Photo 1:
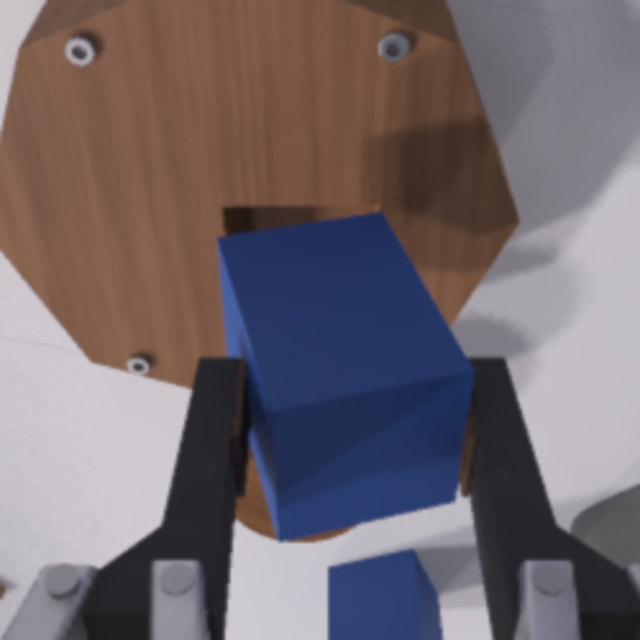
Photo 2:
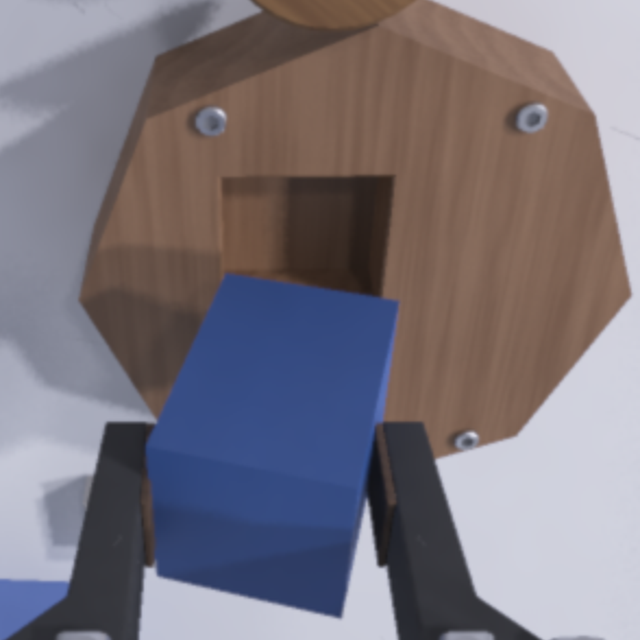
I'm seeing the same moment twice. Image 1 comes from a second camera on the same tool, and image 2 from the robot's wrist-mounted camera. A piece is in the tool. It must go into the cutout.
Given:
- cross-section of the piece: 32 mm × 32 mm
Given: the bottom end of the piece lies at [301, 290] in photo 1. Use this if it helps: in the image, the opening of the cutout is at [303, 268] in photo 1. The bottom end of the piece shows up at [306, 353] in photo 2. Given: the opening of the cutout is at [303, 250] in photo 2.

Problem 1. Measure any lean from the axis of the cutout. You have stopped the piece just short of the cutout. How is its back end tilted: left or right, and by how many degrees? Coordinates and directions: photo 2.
Left, 15°

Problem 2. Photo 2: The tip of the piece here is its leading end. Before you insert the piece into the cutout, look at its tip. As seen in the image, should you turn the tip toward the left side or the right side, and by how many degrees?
The left side, 15 degrees

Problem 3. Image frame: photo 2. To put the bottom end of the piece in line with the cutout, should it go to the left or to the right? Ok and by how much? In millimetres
Right, 1.5 mm

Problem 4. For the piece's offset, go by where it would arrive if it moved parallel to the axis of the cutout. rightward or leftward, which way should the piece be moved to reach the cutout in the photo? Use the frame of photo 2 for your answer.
rightward

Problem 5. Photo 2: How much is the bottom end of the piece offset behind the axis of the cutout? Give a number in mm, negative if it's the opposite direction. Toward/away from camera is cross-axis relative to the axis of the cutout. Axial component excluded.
10.3

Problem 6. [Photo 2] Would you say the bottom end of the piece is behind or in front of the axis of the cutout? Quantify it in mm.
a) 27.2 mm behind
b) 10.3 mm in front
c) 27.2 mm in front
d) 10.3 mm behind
d
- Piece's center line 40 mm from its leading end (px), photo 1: [362, 437]
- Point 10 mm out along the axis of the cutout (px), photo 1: [302, 297]
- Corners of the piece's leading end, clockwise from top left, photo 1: [216, 237], [381, 211], [375, 336], [227, 363]
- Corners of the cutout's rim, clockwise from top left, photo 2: [220, 179], [392, 177], [378, 314], [223, 315]
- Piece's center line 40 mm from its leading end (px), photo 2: [256, 511]
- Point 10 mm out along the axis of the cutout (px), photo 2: [306, 279]
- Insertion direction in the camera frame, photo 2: [0.00, -0.62, 0.78]
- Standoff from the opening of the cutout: 20.0 mm
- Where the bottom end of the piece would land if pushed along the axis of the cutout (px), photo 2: [300, 292]
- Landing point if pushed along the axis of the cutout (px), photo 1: [303, 230]
